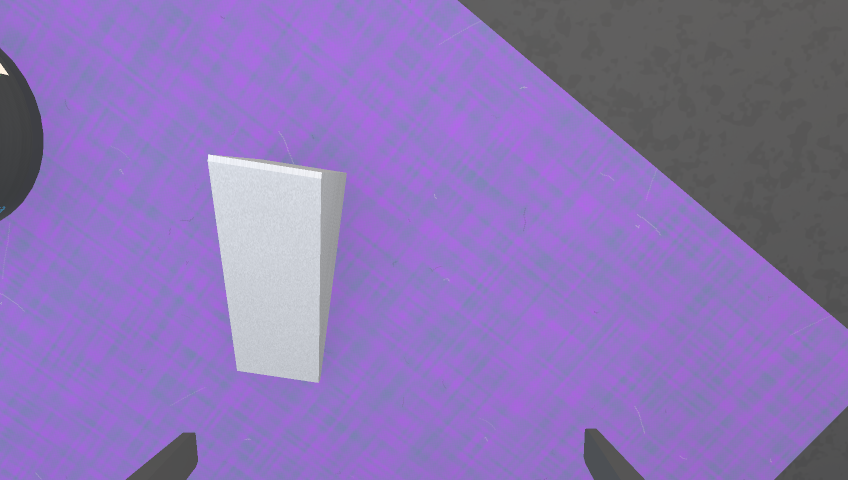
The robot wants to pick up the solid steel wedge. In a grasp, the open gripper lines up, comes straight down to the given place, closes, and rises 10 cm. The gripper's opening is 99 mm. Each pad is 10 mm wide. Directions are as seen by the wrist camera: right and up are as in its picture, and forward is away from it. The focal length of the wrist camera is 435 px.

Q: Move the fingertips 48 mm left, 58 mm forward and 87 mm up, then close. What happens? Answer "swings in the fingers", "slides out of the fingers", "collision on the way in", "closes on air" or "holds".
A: slides out of the fingers

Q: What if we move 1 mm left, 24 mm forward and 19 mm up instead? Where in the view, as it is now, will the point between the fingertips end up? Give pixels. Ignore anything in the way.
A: (392, 347)

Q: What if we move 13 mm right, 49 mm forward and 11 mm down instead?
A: (435, 413)

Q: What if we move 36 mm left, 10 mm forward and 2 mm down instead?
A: (262, 433)
